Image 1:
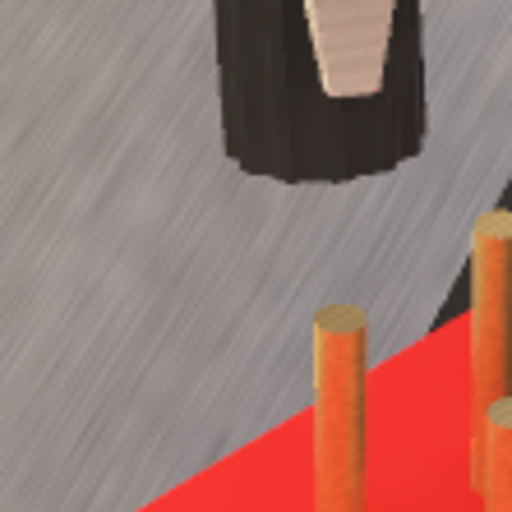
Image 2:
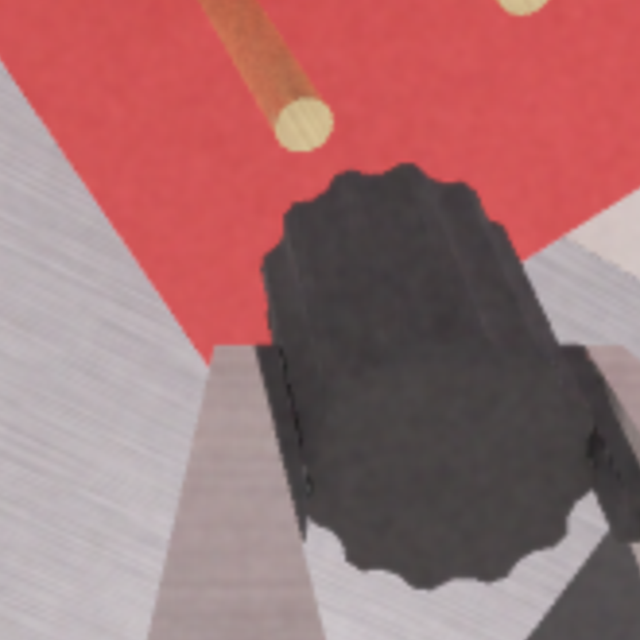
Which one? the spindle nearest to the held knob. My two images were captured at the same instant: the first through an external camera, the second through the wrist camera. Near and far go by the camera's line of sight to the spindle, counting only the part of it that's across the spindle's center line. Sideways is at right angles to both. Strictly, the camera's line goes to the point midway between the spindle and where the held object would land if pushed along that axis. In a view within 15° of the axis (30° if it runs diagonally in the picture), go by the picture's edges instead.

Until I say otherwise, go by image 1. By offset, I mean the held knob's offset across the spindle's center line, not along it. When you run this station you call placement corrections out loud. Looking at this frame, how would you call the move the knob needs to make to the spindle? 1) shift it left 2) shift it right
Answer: 2

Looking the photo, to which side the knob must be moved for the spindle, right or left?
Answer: Right

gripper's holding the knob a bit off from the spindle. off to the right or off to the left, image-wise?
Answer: to the left

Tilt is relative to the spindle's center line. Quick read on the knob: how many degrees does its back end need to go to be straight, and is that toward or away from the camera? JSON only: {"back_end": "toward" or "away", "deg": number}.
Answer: {"back_end": "toward", "deg": 9}

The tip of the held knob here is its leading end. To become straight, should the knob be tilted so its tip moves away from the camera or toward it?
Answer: It should be tilted so its tip moves away from the camera.

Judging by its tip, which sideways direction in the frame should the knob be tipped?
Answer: Left

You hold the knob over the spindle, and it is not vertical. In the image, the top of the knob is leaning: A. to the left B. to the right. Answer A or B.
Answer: A

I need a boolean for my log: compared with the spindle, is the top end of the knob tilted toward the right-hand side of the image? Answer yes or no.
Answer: no
